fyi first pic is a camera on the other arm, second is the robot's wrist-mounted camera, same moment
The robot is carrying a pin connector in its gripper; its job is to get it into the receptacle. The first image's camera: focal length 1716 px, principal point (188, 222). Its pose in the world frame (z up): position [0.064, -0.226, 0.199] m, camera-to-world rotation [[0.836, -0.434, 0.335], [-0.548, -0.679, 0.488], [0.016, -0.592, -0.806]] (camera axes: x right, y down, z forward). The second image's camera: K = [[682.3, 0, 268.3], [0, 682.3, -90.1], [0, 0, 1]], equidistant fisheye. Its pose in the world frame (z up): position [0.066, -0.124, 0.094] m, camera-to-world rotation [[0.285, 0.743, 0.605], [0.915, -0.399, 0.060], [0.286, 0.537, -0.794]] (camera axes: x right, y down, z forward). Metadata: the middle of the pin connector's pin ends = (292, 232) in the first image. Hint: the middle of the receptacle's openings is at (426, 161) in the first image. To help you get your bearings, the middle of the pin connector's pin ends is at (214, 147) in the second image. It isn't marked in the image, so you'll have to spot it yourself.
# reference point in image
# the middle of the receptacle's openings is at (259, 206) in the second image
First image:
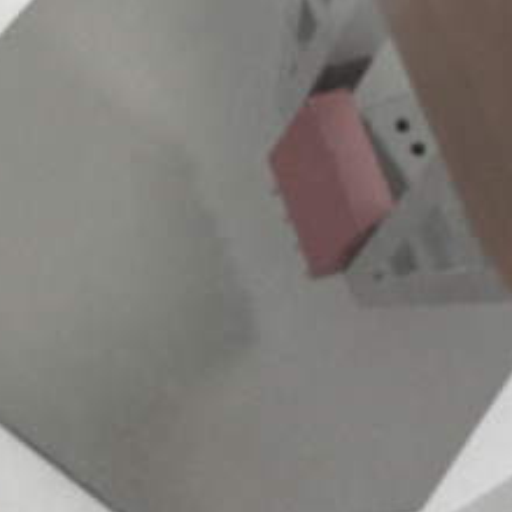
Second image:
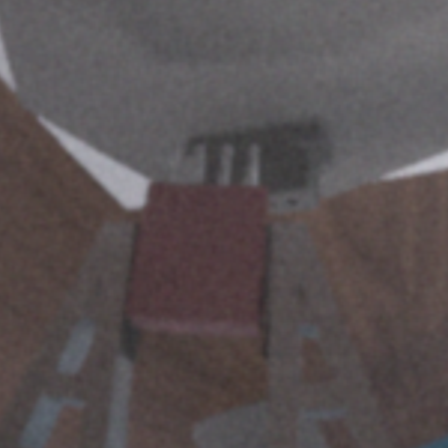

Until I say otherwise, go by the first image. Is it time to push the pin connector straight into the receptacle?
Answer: Not yet. Swing the pin connector's back end 2 deg toward the top of the picture, pivoting on its tip. Roll it 11 deg anticlockwise, as seen from its back end. Shift the pin connector 1.67 cm to the right and 1.04 cm toward the top of the picture. Then slide it straight in.
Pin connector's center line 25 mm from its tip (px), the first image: (354, 157)
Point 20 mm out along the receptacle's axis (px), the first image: (484, 90)
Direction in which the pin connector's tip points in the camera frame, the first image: [-0.20, 0.31, 0.93]
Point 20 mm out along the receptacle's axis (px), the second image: (256, 328)
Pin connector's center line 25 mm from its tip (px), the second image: (193, 327)
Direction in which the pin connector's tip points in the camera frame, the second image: [0.05, -0.63, 0.77]
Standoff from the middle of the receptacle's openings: 0.04 cm
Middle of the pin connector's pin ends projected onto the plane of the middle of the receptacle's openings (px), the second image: (214, 144)
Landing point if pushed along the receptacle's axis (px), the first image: (291, 233)

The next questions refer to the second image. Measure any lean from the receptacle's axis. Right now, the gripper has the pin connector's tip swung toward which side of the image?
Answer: Right

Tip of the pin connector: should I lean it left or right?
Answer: Left.
